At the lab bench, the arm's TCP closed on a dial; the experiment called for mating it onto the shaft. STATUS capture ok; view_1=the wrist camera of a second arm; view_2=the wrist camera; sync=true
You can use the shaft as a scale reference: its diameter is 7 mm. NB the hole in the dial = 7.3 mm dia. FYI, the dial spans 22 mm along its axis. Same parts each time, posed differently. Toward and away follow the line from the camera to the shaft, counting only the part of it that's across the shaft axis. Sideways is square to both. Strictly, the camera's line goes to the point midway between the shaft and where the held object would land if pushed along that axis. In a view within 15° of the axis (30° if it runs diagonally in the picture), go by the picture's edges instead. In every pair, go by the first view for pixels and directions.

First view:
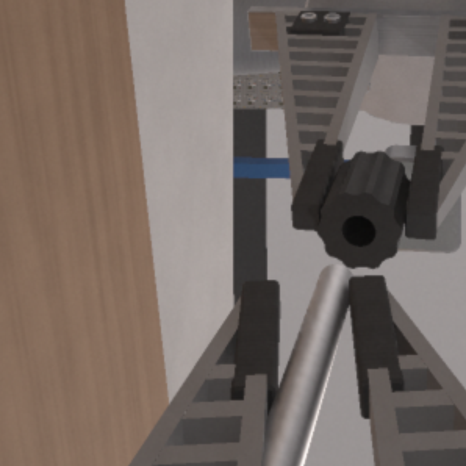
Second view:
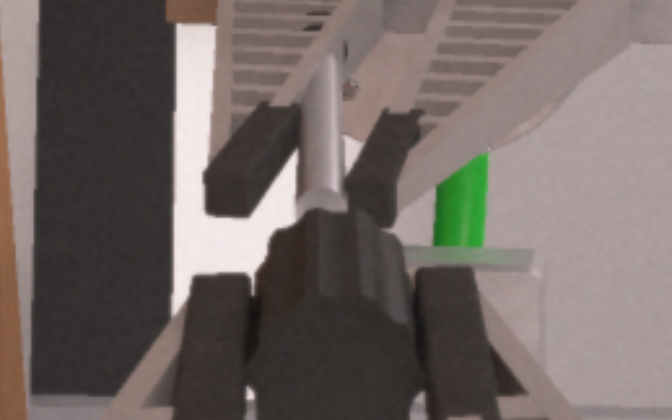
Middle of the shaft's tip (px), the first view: (337, 280)
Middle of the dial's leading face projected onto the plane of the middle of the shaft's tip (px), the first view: (344, 278)
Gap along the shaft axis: 17.8 mm

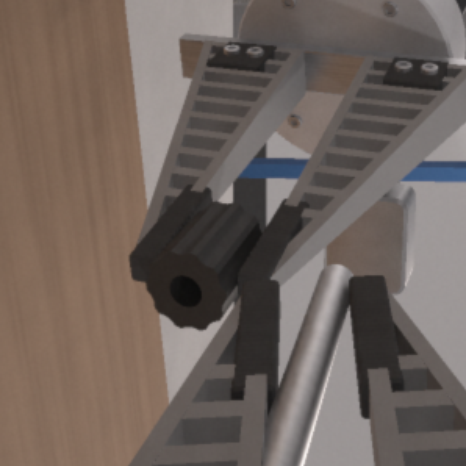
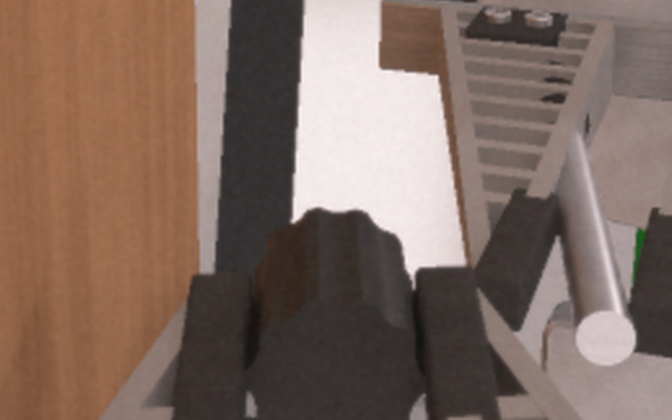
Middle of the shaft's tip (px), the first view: (337, 280)
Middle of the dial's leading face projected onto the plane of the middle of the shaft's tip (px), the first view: (180, 299)
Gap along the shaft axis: 2.8 mm

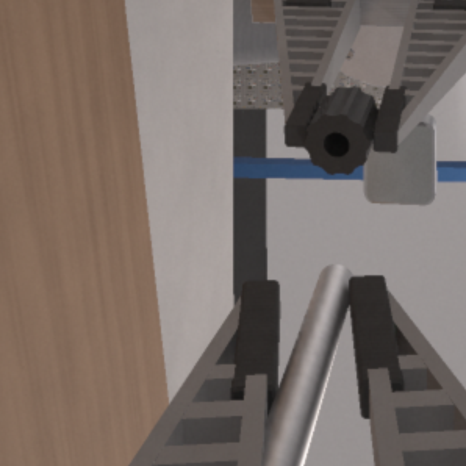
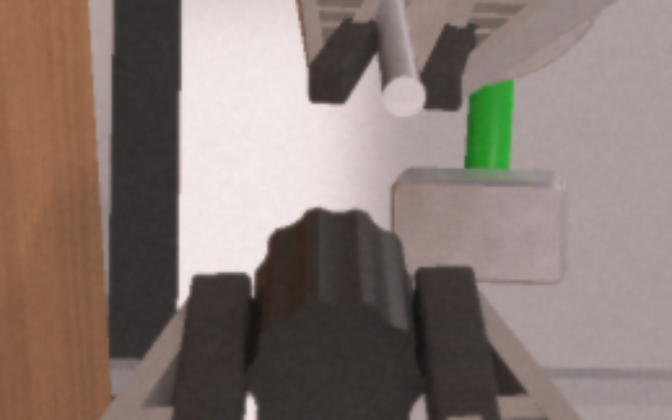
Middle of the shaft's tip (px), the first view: (337, 280)
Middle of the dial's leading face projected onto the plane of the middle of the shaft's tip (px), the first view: (274, 281)
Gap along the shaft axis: 65.1 mm
